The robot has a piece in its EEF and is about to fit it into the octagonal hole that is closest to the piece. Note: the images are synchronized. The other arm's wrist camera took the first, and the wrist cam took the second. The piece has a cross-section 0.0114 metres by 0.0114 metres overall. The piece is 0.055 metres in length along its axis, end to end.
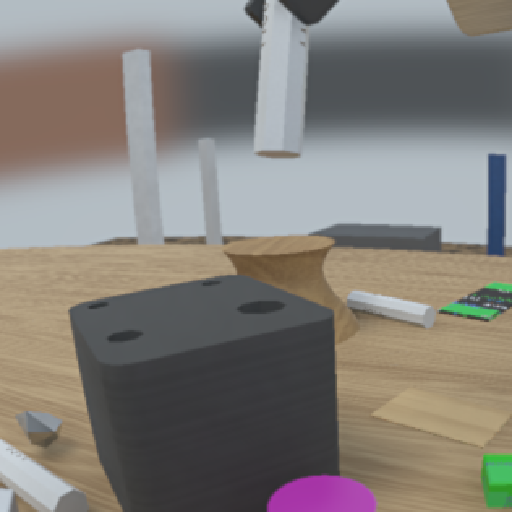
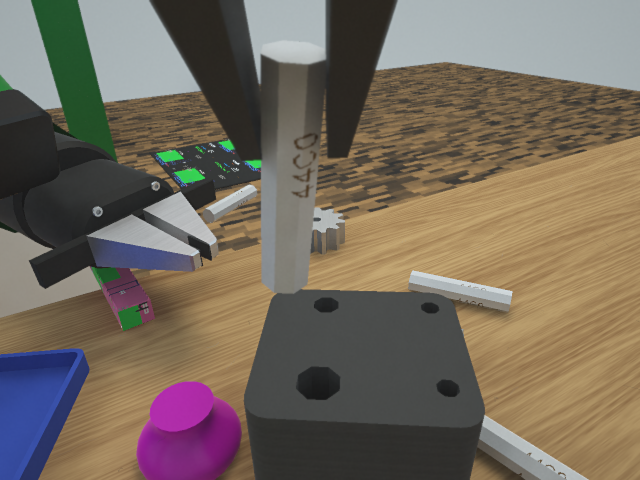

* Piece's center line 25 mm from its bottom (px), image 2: (288, 194)
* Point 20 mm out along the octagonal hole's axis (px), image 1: (255, 235)
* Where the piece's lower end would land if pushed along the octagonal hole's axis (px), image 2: (293, 392)
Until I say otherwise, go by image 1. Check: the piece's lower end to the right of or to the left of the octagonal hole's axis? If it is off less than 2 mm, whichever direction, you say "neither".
Right
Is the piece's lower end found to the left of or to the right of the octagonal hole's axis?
Right
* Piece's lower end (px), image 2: (285, 276)
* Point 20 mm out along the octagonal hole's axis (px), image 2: (316, 331)
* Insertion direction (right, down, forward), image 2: [0.02, 0.87, 0.48]
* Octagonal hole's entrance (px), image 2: (318, 382)
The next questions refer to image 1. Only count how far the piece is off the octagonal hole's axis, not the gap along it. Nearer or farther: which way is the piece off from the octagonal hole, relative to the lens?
Nearer
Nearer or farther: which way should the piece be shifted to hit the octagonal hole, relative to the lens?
Farther
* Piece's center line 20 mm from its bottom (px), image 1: (282, 80)
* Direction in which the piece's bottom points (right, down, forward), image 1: [-0.06, 0.98, 0.17]
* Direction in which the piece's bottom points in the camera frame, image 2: [-0.08, 0.76, 0.64]
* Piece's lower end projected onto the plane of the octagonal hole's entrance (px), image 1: (287, 309)
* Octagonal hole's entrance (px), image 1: (261, 307)
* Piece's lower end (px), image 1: (277, 154)
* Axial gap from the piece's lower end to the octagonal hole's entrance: 41 mm
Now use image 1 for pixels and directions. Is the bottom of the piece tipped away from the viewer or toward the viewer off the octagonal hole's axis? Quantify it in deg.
11 degrees toward
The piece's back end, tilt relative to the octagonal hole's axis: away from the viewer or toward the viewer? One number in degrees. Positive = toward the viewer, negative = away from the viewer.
-11
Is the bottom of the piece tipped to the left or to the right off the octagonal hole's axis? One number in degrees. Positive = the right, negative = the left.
-7
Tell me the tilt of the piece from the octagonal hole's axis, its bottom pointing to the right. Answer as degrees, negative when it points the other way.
-7
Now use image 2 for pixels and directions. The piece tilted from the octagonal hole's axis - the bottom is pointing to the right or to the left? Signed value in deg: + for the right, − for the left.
-5
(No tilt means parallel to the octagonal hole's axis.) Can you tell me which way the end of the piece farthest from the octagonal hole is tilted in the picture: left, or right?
Right
